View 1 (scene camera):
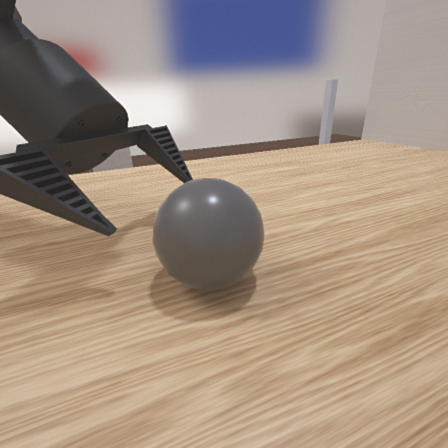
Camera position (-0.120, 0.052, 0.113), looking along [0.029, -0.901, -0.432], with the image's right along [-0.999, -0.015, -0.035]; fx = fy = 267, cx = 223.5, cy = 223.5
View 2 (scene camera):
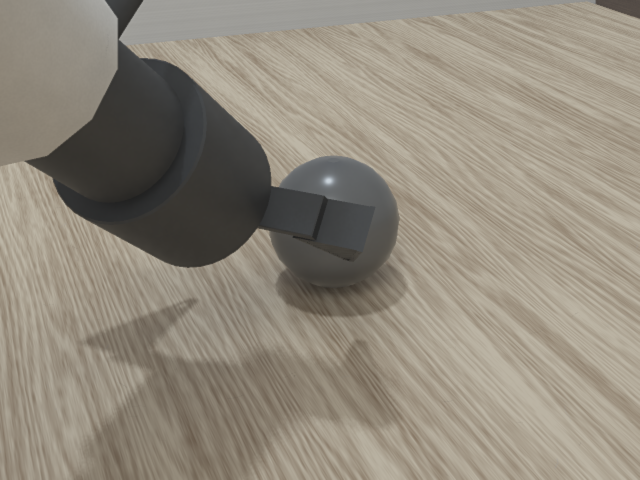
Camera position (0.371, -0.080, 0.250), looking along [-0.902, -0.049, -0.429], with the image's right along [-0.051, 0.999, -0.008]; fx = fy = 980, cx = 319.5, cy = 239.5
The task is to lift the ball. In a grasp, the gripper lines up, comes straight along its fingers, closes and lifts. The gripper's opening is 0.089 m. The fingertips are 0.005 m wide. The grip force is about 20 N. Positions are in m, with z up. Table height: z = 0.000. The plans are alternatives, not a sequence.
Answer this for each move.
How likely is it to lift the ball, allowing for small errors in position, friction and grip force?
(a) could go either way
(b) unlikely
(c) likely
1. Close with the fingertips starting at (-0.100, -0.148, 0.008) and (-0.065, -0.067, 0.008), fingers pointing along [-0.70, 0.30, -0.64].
b
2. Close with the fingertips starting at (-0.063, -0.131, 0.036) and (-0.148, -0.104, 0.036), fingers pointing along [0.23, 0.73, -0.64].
a
